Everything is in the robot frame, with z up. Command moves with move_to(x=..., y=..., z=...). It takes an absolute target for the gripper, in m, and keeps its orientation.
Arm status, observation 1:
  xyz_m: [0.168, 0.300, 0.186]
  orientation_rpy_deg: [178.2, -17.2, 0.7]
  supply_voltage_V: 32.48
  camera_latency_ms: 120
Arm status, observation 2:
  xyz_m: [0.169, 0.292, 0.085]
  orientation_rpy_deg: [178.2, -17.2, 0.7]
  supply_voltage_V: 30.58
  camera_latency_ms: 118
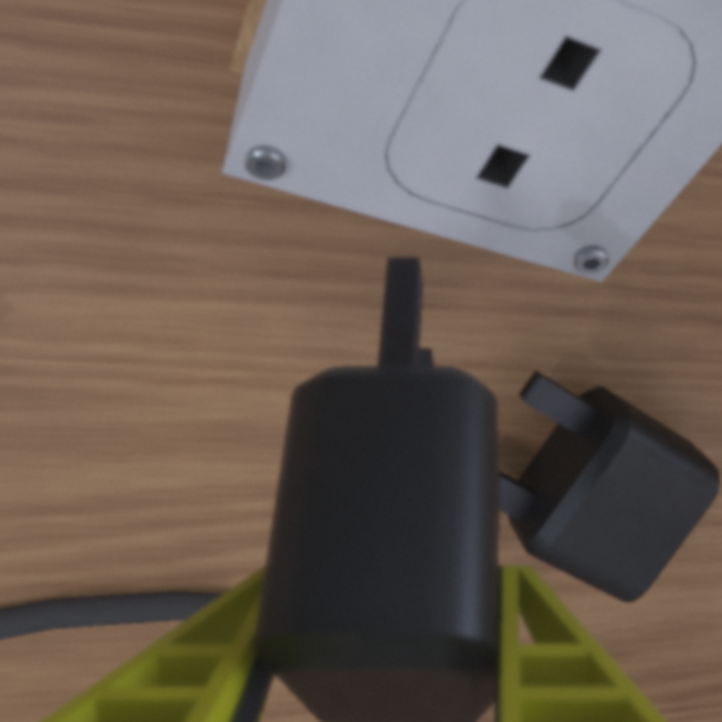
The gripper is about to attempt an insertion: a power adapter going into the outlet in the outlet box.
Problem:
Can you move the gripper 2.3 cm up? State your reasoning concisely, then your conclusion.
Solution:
Now at [0.169, 0.292, 0.085]
Move by [0.000, 0.000, 0.023]
x: 0.169 + 0.000 = 0.169
y: 0.292 + 0.000 = 0.292
z: 0.085 + 0.023 = 0.108
=> move_to(x=0.169, y=0.292, z=0.108)
